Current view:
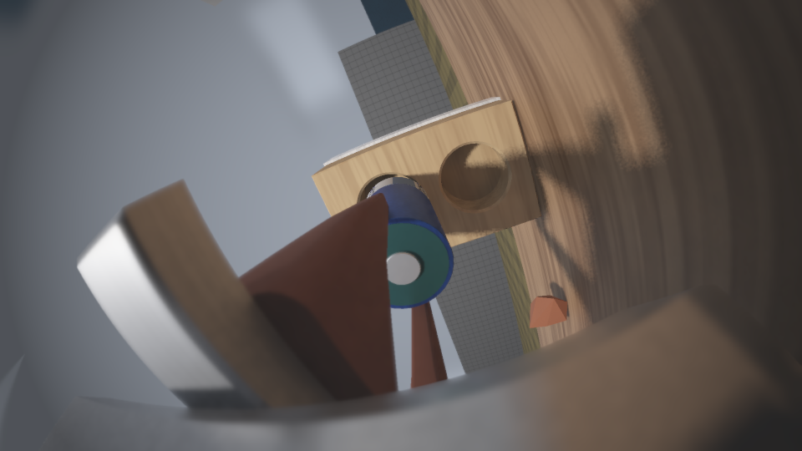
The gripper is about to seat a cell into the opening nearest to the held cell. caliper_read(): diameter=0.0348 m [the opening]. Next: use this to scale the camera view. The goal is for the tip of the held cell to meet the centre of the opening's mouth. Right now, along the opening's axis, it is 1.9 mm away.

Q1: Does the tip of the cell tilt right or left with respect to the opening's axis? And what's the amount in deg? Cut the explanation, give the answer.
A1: Left, 5 deg

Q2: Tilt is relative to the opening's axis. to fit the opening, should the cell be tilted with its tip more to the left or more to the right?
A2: right

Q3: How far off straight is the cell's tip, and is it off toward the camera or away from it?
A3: 5°, away from the camera

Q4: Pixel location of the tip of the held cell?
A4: (397, 208)

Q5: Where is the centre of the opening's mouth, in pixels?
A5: (392, 207)

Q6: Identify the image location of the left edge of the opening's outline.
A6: (359, 199)

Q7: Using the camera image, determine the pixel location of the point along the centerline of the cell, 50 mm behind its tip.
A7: (401, 252)

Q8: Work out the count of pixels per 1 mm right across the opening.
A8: 1.9

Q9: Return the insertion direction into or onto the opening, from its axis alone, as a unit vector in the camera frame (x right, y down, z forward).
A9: [0.07, -0.41, 0.91]

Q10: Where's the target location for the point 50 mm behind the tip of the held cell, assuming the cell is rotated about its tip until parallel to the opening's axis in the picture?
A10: (386, 259)

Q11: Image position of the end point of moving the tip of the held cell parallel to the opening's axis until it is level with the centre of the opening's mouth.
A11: (397, 207)
